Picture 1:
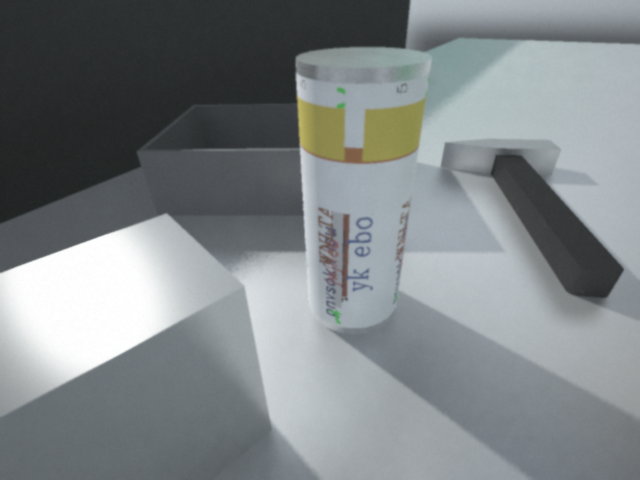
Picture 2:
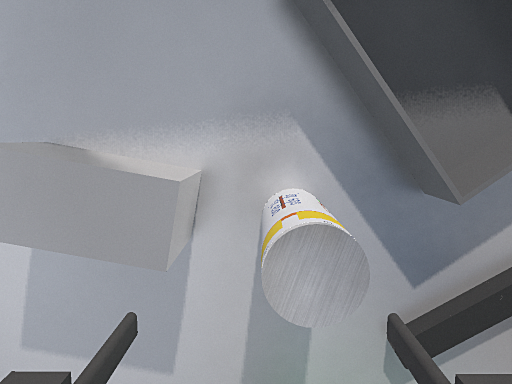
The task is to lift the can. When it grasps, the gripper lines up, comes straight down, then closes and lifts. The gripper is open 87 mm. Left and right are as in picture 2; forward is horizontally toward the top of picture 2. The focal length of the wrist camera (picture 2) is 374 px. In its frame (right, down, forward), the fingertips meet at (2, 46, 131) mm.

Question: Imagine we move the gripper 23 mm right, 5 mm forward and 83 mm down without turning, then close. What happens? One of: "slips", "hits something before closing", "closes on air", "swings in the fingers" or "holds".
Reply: holds

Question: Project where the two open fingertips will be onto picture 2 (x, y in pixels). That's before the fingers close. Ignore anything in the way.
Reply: (225, 244) and (378, 244)
